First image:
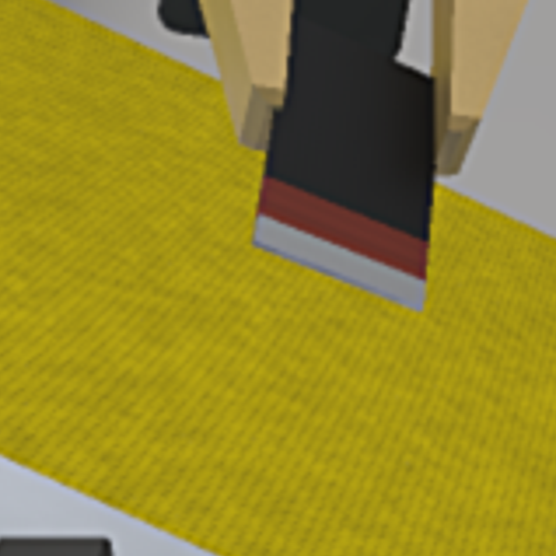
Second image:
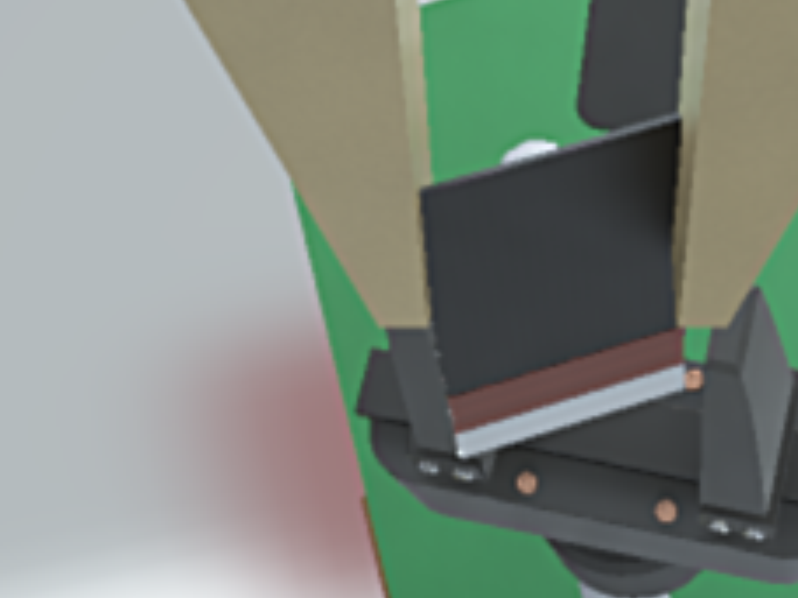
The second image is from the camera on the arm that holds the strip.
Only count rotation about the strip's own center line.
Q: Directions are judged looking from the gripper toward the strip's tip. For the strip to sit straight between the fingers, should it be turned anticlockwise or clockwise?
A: clockwise
